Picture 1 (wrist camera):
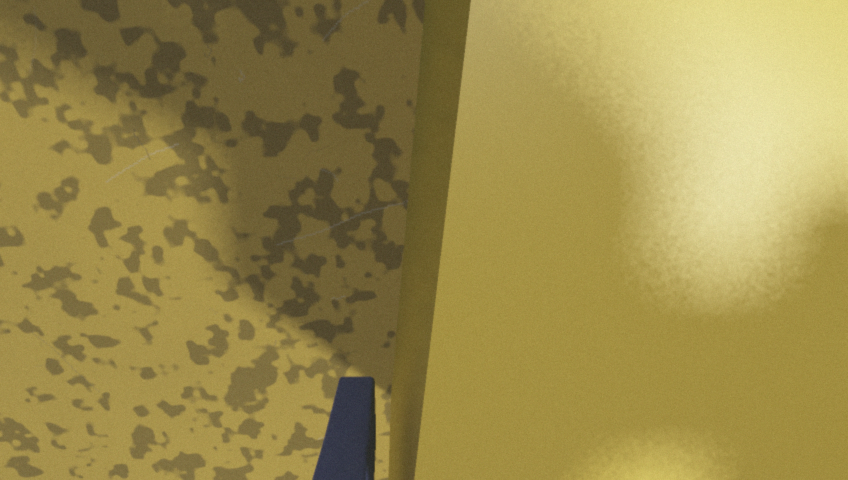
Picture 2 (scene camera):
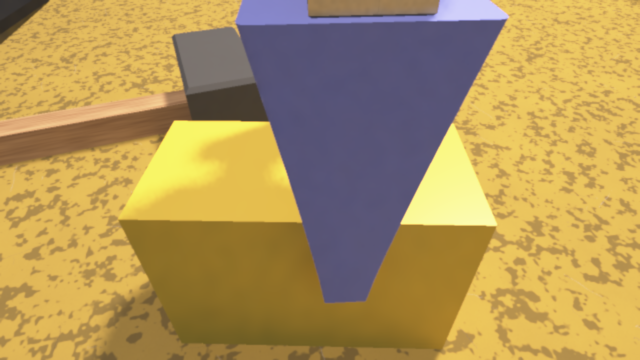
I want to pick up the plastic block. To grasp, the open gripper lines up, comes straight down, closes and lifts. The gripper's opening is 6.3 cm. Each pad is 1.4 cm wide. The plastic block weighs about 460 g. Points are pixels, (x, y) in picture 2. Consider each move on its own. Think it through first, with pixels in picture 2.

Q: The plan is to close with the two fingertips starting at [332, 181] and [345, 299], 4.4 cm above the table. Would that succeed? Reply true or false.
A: Way in: clear.
The fingers overlap it by 3.6 cm from their tips.
Width at the pads: 5.6 cm
Once gripped, the pads press on it about 5° from head-on.
Weight: about 460 g
Center of mass: [311, 238], 1.1 cm horizontally from the middle of where it's gripped
The pads can hold that.
Answer: true

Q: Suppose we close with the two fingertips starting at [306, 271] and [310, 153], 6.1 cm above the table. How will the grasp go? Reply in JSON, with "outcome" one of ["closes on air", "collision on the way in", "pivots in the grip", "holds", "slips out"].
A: Way in: clear.
The fingers overlap it by 1.9 cm from their tips.
Width at the pads: 5.5 cm
Once gripped, the pads press on it head-on.
Weight: about 460 g
Center of mass: [311, 238], 0.1 cm horizontally from the middle of where it's gripped
The pads can hold that.
Answer: {"outcome": "holds"}

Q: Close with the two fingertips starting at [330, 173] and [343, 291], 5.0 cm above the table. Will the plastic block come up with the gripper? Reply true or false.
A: Way in: clear.
The fingers overlap it by 3.0 cm from their tips.
Width at the pads: 5.6 cm
Once gripped, the pads press on it about 5° from head-on.
Weight: about 460 g
Center of mass: [311, 238], 1.1 cm horizontally from the middle of where it's gripped
The pads can hold that.
Answer: true

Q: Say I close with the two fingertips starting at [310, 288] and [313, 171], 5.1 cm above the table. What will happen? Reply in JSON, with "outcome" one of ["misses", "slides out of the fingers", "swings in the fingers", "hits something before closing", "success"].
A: Way in: clear.
The fingers overlap it by 2.9 cm from their tips.
Width at the pads: 5.5 cm
Once gripped, the pads press on it head-on.
Weight: about 460 g
Center of mass: [311, 238], 0.2 cm horizontally from the middle of where it's gripped
The pads can hold that.
Answer: {"outcome": "success"}
